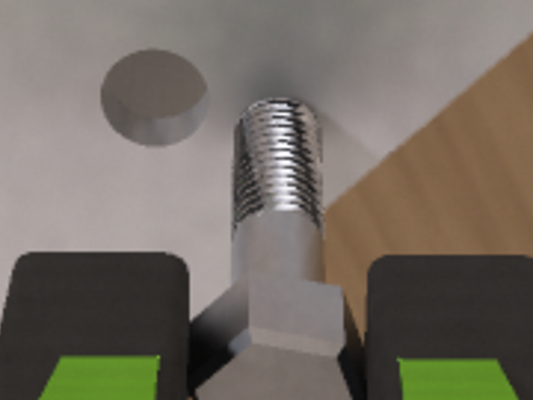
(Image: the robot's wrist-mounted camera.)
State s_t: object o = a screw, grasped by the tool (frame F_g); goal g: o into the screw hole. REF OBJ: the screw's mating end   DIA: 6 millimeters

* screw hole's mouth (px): [154, 98]
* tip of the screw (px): [277, 132]
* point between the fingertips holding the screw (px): [277, 316]
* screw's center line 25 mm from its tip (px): [277, 373]
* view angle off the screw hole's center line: 27°
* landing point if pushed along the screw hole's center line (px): [277, 129]

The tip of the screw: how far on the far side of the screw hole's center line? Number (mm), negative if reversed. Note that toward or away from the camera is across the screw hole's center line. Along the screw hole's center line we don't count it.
1.8

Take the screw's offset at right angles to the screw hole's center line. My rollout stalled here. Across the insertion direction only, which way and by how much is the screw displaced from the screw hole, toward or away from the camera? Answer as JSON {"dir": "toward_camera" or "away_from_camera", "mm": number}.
{"dir": "away_from_camera", "mm": 1.8}

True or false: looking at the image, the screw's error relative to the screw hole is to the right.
True

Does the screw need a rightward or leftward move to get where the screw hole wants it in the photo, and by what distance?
Leftward, 8.4 mm

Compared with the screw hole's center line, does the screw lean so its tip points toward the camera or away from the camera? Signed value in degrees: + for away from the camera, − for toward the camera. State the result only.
-6

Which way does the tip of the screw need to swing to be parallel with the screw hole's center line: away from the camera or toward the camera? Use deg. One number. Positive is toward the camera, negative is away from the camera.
-6
